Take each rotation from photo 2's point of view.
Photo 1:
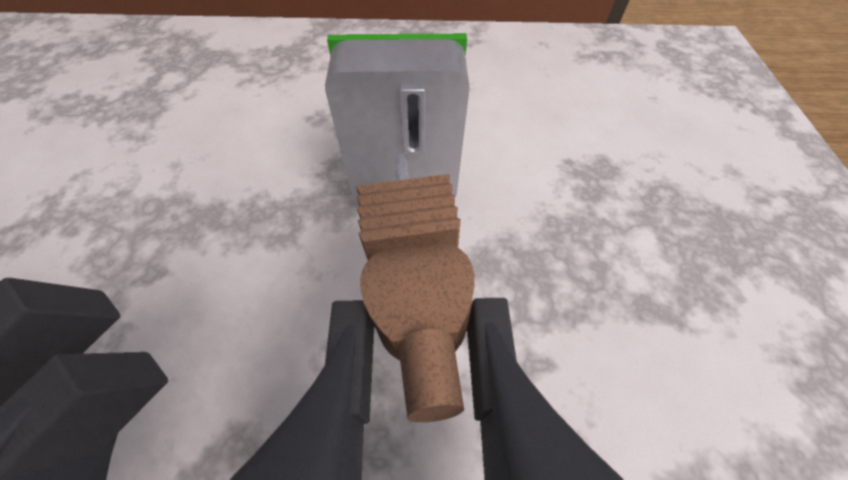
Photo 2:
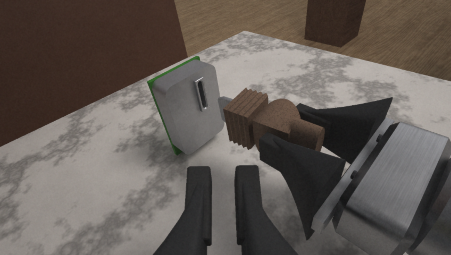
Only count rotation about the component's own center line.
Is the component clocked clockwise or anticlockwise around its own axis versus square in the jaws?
Anticlockwise

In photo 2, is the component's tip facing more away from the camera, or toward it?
Away
